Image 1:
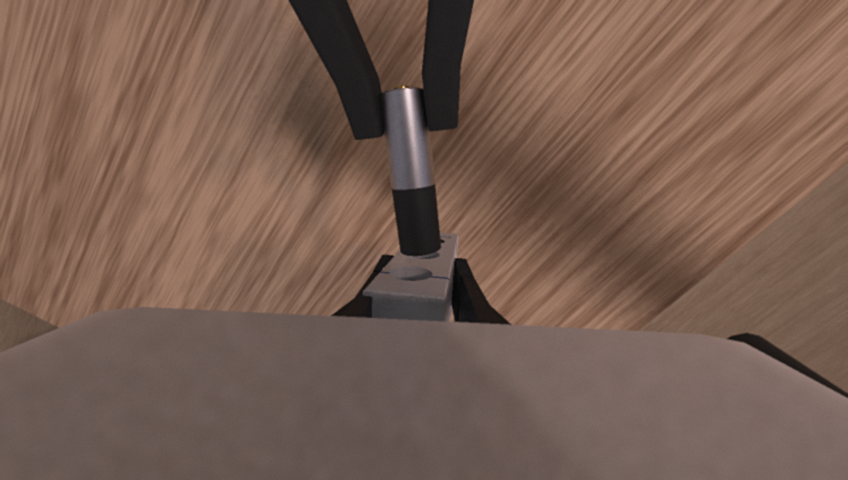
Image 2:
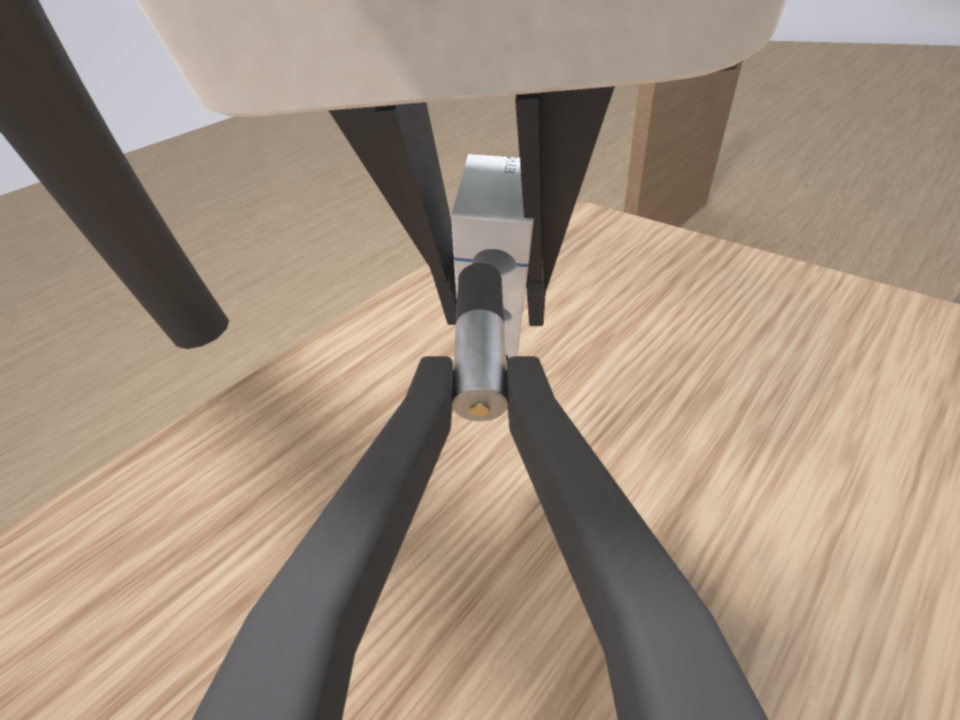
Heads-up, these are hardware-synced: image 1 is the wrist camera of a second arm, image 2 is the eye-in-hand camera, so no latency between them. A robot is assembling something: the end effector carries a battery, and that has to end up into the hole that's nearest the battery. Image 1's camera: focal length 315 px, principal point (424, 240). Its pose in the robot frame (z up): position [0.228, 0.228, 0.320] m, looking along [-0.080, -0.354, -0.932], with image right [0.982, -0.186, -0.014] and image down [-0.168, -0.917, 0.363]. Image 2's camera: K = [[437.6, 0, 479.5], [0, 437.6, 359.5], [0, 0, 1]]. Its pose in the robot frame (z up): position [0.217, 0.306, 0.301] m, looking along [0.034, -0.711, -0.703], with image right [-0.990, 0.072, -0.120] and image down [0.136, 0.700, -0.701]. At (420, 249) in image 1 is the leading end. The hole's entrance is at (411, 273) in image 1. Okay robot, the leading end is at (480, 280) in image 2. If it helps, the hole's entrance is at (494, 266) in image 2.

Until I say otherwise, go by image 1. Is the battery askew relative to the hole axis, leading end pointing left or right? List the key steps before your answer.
Leading end at (420, 249)
50 mm back along its center line: (402, 91)
If it were straight, that would be at (427, 93)
The difference has a component of 24.8 px left
At about 3.3 px/mm, that's 24.8 / 3.3 = 7.5 mm
Its tail end leans asin(7.5 / 50) = 9° that way, so its leading end points right
Final answer: right
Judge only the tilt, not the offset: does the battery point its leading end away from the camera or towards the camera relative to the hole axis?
away
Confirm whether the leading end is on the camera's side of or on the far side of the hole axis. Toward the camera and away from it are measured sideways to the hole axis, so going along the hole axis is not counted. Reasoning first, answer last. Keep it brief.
Image 1: leading end at (420, 249), hole at (411, 273)
Image 2: leading end at (480, 280), hole at (494, 266)
Let g be the gap along the axis, d the offset away from image 1's camera, and s the offset to the right in image 1
s ≈ 3.1 mm
In image 1 it looks 8.2 mm out along the axis: 0.94 g + 0.33 d = 8.2
In image 2 it looks 4.9 mm out along the axis: 0.68 g + 0.71 d + 0.19 s = 4.9
Solving: g = 9.9 mm, d = -3.4 mm
Final answer: camera's side
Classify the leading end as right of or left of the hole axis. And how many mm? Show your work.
Leading end at (420, 249), hole at (411, 273)
Gap along the axis ≈ 9.9 mm
Pushed straight in, it lands at (419, 276)
Its miss has a component of 8.7 px right
Scale that way ≈ 2.8 px/mm
Offset = 8.7 / 2.8 = 3.1 mm
Final answer: right, 3.1 mm
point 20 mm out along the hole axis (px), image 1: (413, 218)
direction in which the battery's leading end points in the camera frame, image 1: [0.11, 0.95, 0.30]
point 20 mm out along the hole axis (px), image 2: (486, 310)
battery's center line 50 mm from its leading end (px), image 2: (480, 406)
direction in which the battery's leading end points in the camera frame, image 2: [0.00, -0.75, 0.66]
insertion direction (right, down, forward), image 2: [0.14, -0.81, 0.58]
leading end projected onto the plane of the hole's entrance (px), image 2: (483, 259)
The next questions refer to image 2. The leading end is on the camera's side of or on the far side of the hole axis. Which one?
camera's side
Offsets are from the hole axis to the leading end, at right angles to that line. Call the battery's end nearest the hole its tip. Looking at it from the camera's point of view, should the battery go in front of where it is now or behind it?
behind
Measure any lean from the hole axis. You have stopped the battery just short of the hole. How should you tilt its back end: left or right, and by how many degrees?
Left, 7°
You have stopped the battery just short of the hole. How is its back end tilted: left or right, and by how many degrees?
Right, 7°
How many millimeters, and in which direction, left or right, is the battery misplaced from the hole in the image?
3.9 mm, left
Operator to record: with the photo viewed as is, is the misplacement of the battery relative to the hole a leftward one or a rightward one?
Leftward
